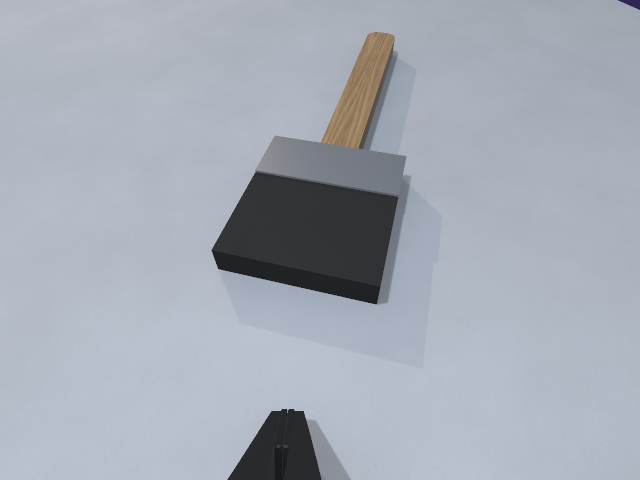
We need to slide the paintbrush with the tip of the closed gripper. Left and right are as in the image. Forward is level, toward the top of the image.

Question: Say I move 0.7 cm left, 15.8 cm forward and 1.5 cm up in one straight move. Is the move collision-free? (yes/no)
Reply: no

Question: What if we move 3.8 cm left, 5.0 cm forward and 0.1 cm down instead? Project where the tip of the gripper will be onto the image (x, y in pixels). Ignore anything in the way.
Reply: (191, 283)

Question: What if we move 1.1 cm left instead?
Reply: (250, 428)

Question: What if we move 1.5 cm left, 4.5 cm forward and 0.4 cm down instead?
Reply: (255, 298)

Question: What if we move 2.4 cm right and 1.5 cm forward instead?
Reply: (369, 377)
